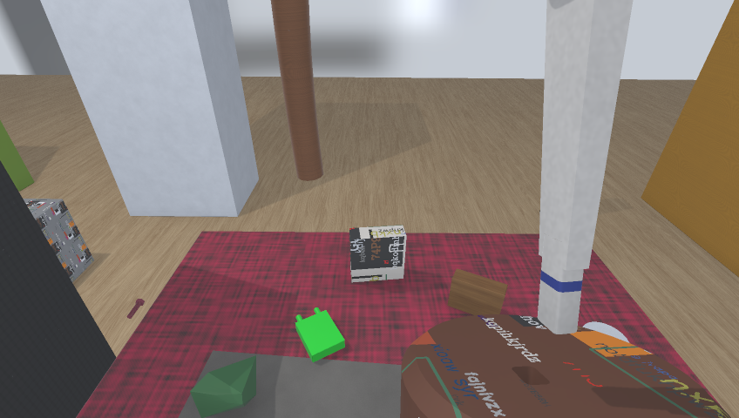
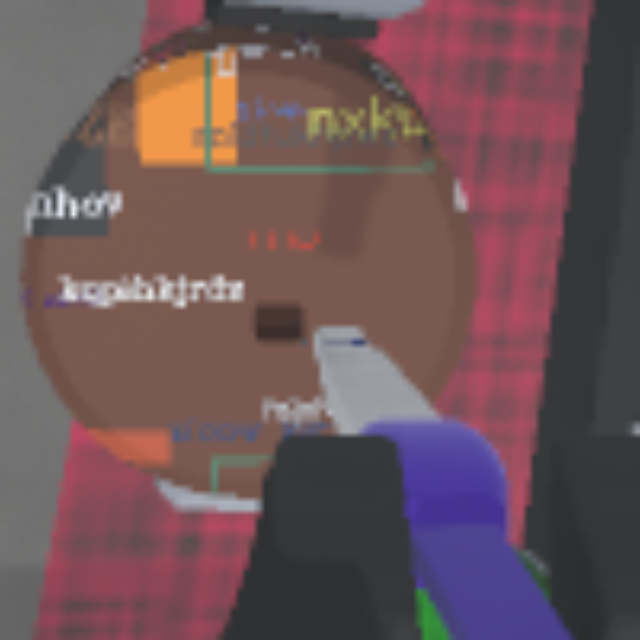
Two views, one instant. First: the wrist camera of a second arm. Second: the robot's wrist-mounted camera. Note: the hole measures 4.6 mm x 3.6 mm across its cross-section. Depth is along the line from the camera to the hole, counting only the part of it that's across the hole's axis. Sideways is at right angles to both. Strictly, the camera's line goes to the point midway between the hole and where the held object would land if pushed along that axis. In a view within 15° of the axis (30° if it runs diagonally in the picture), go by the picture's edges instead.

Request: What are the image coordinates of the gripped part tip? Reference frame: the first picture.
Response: (556, 325)
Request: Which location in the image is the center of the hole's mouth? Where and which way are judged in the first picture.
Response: (530, 375)
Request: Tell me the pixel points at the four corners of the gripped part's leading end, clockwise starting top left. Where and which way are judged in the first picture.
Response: (535, 317), (557, 315), (579, 333), (555, 335)
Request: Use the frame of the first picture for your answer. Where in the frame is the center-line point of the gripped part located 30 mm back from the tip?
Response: (580, 65)
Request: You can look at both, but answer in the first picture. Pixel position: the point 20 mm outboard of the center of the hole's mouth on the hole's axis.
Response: (538, 233)
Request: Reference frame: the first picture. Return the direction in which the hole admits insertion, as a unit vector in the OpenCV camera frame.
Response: [-0.02, 1.00, 0.09]
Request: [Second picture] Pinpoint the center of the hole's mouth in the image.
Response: (279, 322)
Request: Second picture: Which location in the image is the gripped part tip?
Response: (337, 343)
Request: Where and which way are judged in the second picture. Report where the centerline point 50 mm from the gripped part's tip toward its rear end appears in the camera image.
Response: (436, 512)
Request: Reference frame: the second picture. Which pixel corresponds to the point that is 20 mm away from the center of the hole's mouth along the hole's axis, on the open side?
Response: (277, 362)
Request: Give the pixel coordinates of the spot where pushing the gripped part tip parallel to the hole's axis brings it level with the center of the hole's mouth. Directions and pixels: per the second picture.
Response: (335, 324)
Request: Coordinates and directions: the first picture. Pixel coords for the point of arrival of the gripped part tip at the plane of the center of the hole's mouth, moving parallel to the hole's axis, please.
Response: (551, 397)
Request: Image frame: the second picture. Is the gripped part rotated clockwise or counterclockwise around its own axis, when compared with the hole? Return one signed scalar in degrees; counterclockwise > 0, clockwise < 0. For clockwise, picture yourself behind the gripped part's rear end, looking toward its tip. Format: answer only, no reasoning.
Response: 0
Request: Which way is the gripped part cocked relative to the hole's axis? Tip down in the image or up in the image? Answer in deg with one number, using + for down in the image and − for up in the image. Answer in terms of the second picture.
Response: -3
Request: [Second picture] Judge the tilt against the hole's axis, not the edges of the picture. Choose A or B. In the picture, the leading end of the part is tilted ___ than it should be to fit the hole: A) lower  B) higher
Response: B
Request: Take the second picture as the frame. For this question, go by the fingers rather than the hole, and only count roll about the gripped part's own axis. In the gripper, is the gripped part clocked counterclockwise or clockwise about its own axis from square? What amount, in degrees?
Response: 0 degrees
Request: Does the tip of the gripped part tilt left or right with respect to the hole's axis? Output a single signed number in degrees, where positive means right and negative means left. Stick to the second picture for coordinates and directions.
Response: -7
